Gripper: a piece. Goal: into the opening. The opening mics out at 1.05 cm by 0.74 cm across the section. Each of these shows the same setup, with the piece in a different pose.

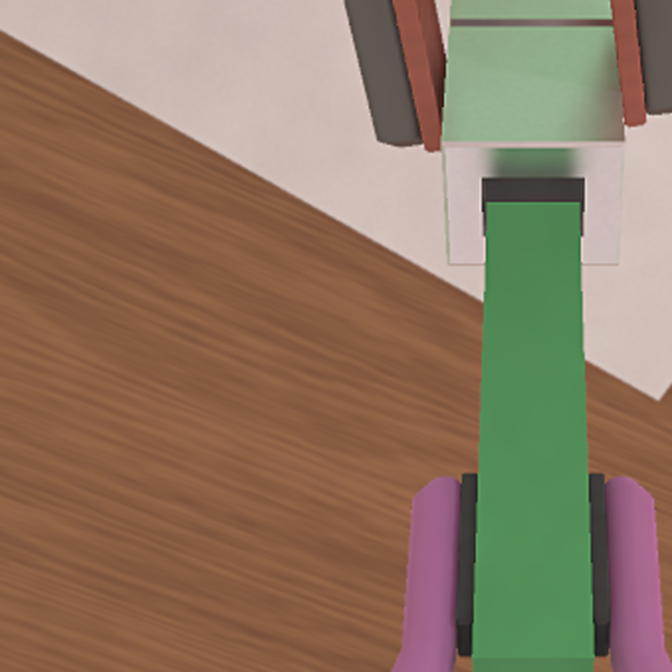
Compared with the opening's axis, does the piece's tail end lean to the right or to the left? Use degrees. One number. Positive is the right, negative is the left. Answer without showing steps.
0
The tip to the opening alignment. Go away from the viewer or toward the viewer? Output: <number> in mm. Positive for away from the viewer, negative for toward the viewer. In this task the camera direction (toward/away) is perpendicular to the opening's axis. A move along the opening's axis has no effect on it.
0.0
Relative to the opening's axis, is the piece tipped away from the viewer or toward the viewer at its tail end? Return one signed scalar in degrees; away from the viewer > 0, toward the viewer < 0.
0
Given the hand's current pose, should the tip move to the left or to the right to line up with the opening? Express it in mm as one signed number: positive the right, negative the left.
0.0
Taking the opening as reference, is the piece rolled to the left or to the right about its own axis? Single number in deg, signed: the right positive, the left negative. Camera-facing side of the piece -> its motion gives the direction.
0

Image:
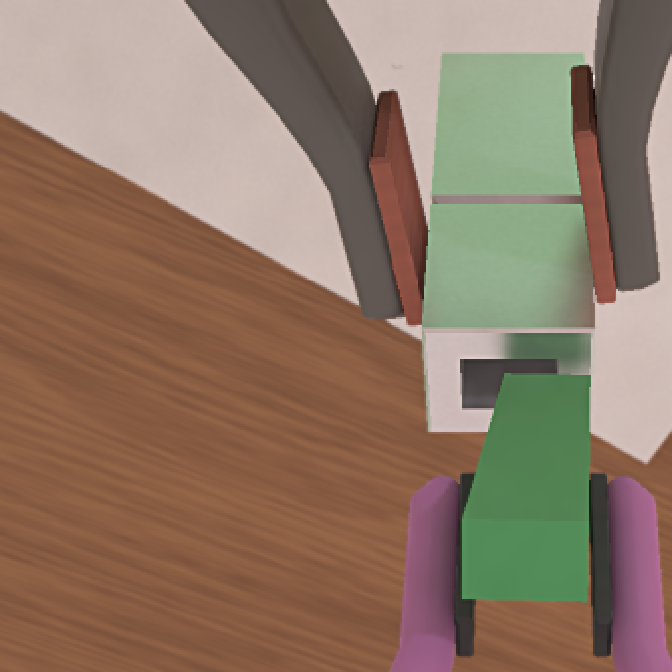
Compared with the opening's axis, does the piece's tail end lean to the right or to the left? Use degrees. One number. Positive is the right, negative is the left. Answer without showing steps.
-2
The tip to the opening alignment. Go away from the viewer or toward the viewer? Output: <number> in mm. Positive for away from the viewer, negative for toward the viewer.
0.1
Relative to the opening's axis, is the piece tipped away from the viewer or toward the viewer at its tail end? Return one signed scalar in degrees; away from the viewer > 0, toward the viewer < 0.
-31
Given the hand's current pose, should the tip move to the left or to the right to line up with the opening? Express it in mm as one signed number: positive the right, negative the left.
-4.1
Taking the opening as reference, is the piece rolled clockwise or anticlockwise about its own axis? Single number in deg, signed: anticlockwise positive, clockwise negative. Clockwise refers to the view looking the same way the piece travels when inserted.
0

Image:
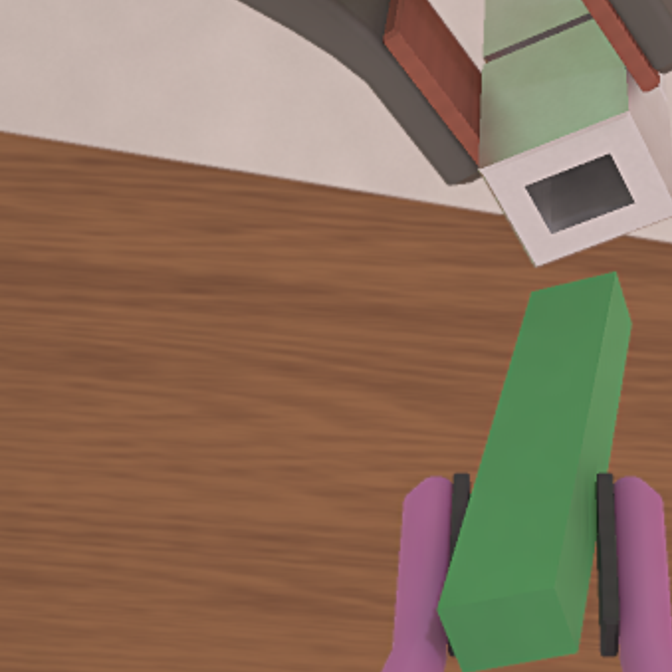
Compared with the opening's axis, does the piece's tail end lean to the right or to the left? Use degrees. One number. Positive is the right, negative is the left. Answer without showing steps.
-6
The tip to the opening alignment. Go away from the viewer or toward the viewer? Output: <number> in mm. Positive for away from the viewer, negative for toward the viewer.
0.3
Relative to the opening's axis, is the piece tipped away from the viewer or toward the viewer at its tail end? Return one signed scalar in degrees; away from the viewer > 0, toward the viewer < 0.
-15
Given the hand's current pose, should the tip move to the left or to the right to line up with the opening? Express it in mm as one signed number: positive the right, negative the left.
0.2
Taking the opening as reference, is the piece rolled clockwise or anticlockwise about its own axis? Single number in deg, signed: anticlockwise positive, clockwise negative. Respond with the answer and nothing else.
-7

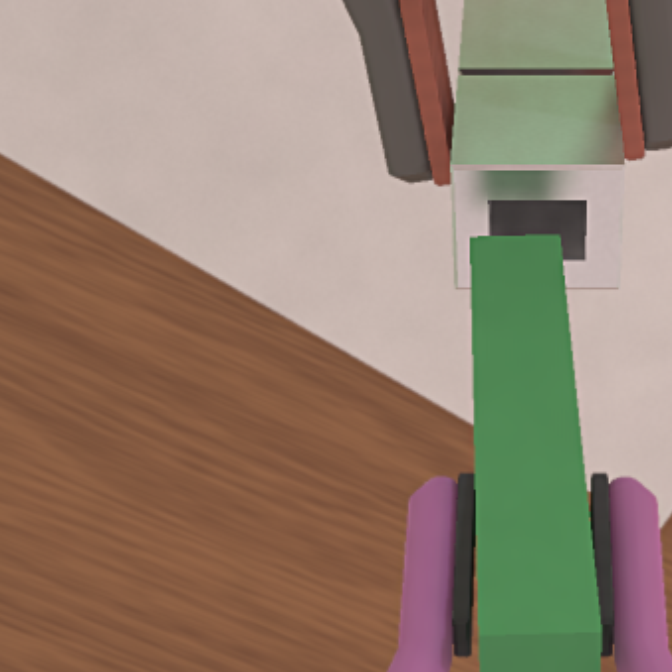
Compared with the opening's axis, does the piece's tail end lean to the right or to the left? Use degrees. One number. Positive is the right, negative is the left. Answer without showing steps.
2
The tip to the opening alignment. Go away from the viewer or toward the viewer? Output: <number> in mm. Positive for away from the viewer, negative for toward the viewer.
1.2
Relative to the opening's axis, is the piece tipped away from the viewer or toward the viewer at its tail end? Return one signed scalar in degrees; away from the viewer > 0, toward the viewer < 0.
1
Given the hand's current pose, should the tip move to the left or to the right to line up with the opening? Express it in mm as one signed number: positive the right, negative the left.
2.3
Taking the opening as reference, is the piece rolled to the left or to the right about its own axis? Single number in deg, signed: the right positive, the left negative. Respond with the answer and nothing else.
0
